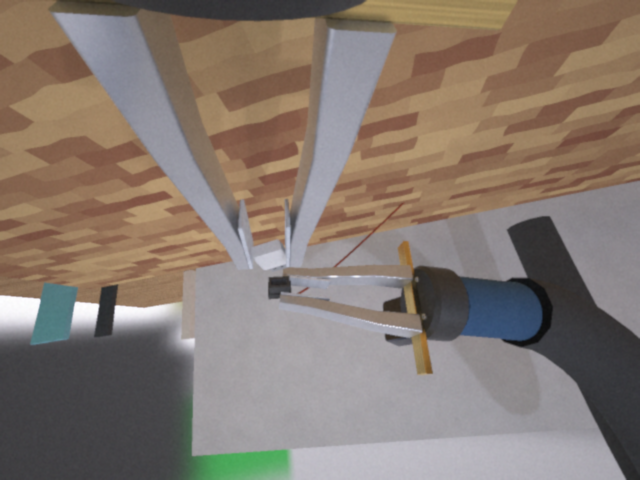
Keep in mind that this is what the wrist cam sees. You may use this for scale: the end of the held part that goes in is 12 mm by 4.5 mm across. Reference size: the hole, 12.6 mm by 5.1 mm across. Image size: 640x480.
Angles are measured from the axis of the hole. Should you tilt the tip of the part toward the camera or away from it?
toward
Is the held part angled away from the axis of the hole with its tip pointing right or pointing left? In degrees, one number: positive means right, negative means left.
11
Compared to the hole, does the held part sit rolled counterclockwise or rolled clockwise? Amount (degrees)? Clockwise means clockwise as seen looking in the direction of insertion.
counterclockwise, 11°
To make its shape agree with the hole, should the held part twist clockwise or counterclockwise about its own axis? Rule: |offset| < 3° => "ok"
clockwise
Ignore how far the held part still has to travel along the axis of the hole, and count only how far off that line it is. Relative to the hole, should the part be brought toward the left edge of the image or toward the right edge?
It should be brought toward the left edge.
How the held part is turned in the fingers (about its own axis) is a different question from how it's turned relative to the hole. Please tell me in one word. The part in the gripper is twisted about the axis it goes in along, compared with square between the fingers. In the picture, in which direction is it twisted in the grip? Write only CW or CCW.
CCW
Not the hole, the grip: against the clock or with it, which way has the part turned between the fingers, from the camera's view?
against
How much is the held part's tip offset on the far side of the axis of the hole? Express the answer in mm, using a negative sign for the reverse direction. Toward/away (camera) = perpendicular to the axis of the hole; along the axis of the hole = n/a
0.2
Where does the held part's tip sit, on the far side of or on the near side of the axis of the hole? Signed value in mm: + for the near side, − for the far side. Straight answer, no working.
-0.2
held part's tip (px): [279, 267]
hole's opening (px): [279, 281]
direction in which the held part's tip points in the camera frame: [0.10, 0.37, 0.93]
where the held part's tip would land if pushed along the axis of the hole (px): [280, 281]
